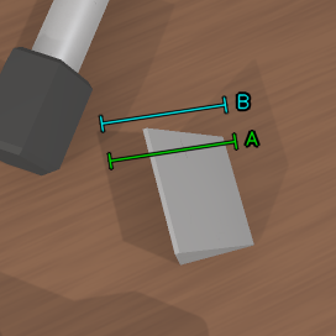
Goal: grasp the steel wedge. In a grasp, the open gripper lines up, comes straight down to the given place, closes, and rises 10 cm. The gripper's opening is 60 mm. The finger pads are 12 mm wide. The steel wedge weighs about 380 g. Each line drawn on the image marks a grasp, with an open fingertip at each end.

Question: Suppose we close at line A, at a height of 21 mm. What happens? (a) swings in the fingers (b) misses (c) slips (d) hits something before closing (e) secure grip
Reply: a
